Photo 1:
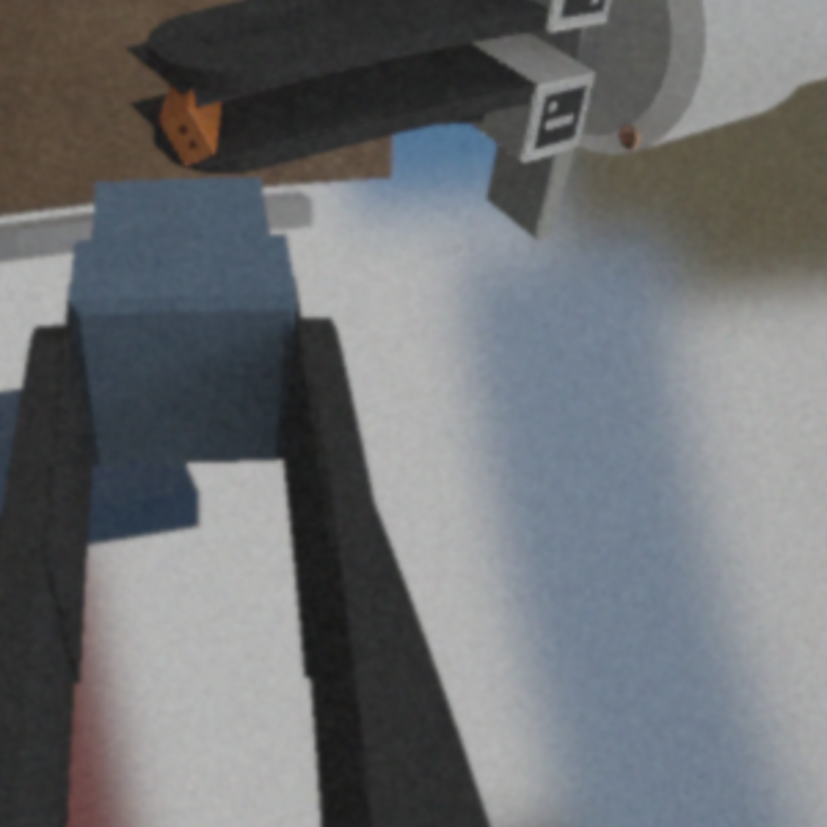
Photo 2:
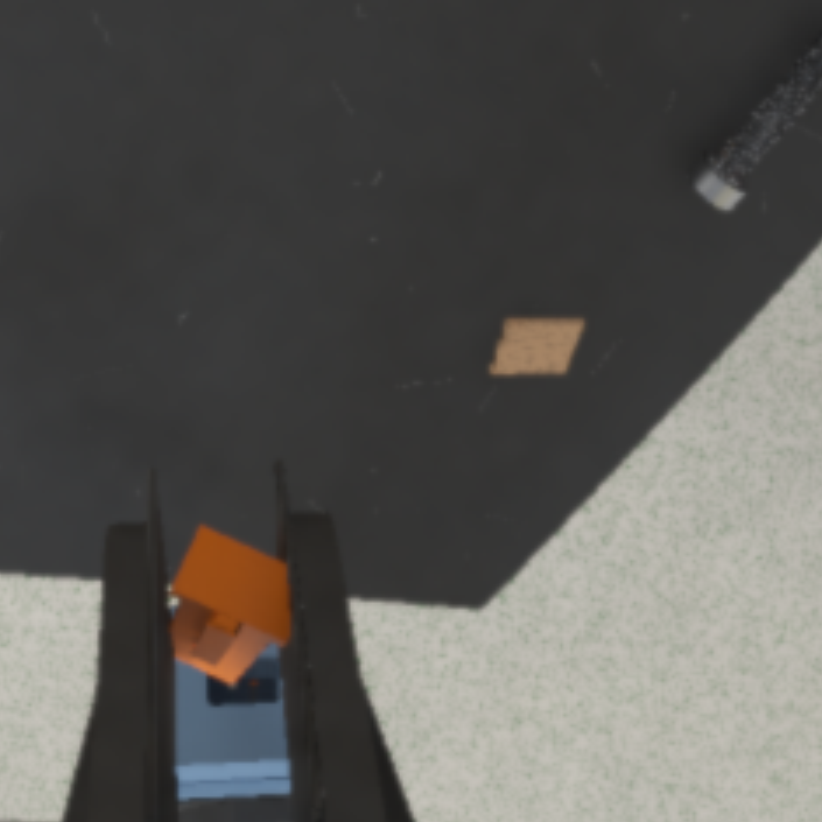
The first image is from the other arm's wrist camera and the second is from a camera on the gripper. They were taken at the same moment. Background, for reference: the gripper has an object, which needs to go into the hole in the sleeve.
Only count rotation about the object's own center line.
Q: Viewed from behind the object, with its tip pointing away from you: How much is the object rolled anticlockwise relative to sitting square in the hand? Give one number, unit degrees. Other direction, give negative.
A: -27.3
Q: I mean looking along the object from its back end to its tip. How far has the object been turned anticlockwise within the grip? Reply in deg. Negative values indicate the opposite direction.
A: -27.3
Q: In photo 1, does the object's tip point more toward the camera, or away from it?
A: toward
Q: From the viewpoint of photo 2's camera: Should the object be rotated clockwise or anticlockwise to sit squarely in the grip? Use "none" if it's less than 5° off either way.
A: anticlockwise
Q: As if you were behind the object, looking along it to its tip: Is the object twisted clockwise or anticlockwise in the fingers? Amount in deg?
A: clockwise, 27.3°
